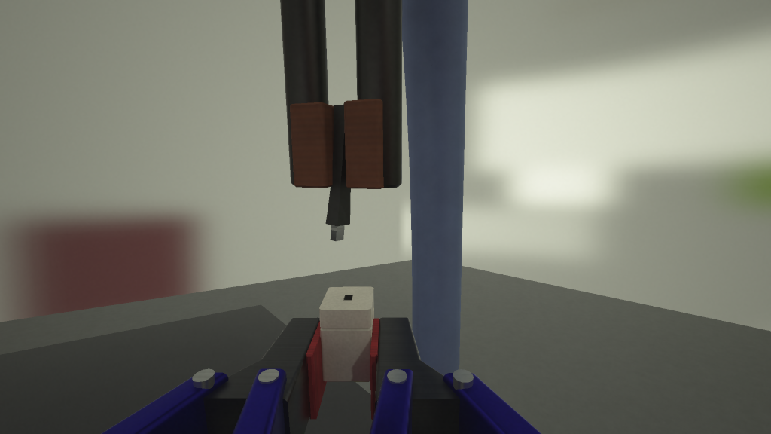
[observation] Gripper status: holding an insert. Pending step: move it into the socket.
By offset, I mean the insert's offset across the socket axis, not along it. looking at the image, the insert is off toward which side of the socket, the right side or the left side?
the left side
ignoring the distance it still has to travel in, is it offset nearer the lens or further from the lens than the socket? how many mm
nearer the lens, 1.5 mm
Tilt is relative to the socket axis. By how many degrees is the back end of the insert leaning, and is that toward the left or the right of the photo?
5.9°, toward the right.
